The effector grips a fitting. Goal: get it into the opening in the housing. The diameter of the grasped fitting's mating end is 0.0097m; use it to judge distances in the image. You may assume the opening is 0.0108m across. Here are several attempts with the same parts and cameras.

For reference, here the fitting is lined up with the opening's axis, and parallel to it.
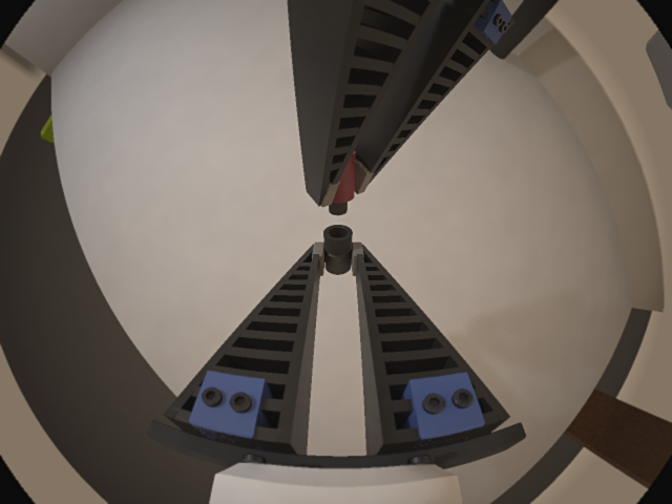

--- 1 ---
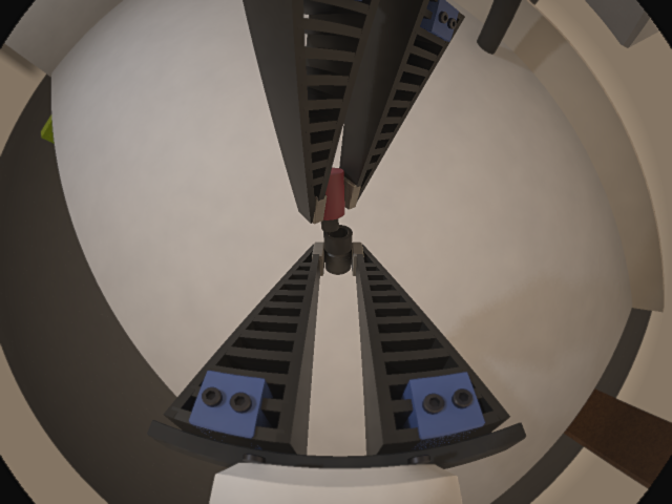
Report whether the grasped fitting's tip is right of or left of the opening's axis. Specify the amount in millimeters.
4.3 mm left
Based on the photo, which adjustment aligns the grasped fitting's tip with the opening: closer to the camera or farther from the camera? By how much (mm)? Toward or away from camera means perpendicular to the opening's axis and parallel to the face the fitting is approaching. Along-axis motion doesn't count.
0.2 mm closer
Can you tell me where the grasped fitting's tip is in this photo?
(330, 228)
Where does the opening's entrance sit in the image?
(338, 232)
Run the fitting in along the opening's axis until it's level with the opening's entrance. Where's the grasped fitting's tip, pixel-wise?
(330, 232)

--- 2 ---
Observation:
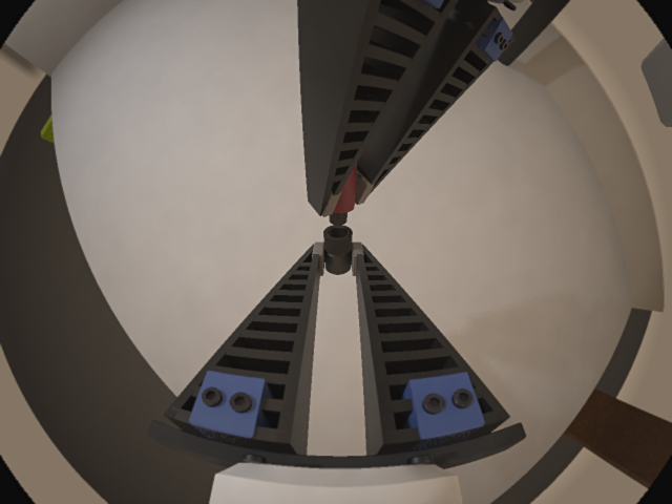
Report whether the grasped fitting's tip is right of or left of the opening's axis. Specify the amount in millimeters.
0.0 mm
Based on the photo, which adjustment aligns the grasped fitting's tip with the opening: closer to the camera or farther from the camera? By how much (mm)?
0.1 mm farther
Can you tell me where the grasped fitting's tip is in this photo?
(338, 221)
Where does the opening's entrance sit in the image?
(338, 232)
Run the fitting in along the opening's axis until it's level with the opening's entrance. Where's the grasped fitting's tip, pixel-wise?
(338, 232)

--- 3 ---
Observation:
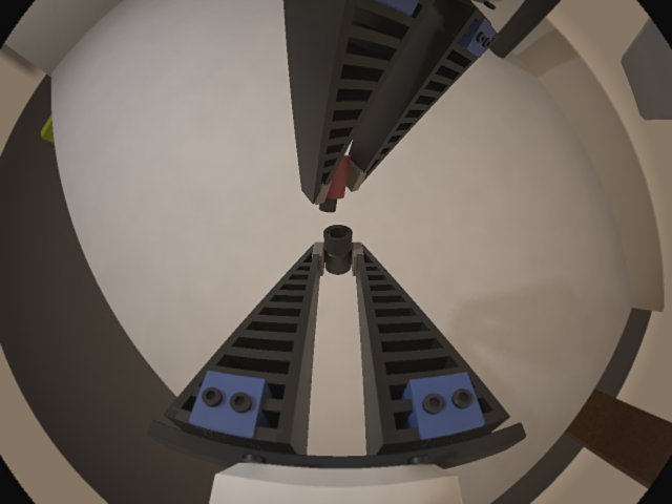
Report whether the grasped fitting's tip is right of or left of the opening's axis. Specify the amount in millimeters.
5.9 mm left
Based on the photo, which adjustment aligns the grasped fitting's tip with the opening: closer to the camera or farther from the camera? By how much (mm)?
9.2 mm closer
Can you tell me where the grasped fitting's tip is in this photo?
(327, 210)
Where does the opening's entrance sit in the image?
(338, 232)
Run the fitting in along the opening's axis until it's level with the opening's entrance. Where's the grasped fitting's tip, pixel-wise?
(327, 223)

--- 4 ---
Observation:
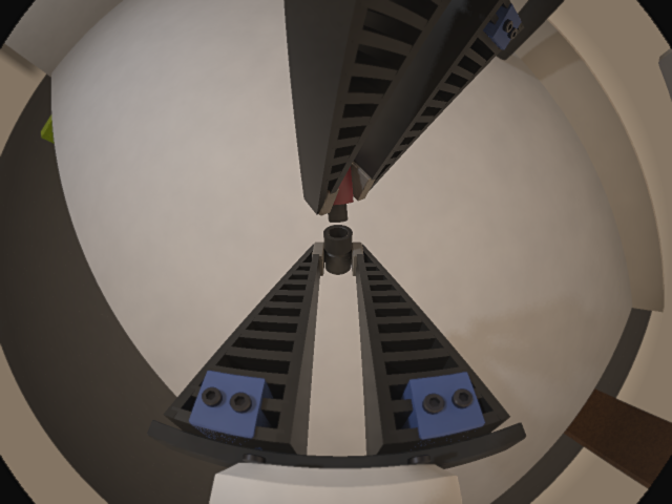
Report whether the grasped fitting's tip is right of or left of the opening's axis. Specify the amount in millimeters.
0.2 mm right
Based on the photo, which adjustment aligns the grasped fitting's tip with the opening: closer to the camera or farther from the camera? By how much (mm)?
8.8 mm farther
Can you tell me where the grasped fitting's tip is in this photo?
(338, 221)
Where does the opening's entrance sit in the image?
(338, 232)
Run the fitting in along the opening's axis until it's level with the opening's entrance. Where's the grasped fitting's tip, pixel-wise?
(338, 241)

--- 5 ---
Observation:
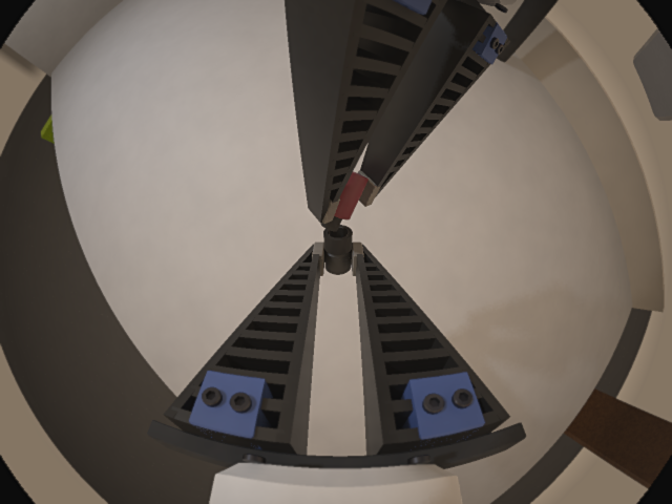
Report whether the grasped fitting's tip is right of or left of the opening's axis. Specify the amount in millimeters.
4.9 mm left
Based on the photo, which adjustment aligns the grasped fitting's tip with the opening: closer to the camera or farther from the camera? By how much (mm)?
2.3 mm farther
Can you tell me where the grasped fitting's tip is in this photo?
(328, 227)
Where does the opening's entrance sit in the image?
(338, 232)
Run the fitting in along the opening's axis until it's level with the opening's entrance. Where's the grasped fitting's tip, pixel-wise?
(329, 234)

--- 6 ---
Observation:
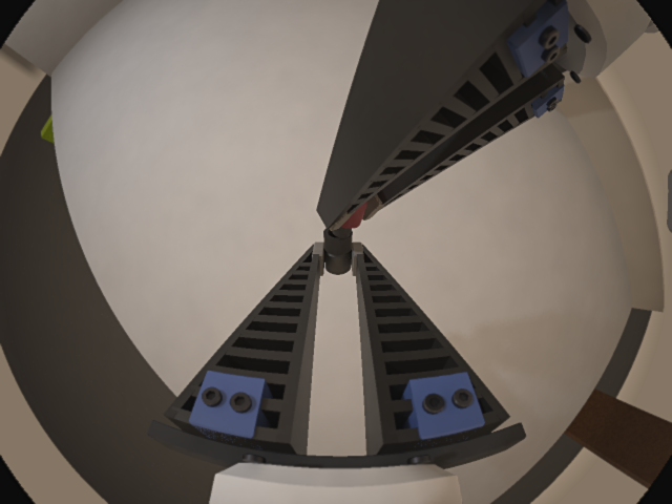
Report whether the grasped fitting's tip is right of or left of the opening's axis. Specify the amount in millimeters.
1.6 mm right
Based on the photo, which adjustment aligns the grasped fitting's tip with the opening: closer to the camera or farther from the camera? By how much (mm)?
5.6 mm farther
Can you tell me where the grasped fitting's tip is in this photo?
(340, 232)
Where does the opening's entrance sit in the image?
(338, 232)
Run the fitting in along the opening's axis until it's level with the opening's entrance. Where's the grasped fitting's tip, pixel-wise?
(340, 237)

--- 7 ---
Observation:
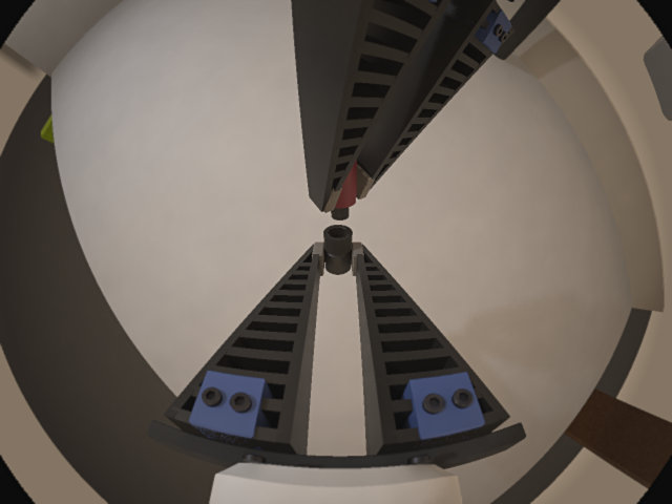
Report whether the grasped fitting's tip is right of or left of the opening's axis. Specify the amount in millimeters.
1.1 mm right
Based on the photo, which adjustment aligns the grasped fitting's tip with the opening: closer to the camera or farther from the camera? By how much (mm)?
1.1 mm closer
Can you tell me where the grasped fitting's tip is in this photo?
(340, 216)
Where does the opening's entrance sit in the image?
(338, 232)
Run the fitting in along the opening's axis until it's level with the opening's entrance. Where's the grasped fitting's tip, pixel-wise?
(340, 231)
